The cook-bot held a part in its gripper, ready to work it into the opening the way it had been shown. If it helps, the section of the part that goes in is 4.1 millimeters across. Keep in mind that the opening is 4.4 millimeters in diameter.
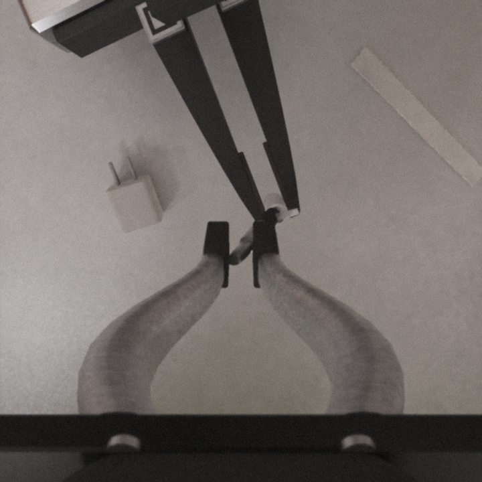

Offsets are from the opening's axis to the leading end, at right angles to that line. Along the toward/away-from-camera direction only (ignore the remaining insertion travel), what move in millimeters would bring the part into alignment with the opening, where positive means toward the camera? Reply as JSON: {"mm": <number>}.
{"mm": -3.9}

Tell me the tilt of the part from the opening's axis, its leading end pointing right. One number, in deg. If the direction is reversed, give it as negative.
20.9

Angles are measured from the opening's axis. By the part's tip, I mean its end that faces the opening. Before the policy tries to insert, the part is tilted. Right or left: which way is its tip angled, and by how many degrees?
Right, 20.9 degrees

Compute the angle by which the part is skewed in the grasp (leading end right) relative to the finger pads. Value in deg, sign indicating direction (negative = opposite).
20.8
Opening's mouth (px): x=278, y=218
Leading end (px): x=276, y=210
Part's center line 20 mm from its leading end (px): x=262, y=227
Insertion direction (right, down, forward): [0.00, -0.36, 0.93]
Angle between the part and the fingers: 21.7 degrees
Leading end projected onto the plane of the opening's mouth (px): x=276, y=210
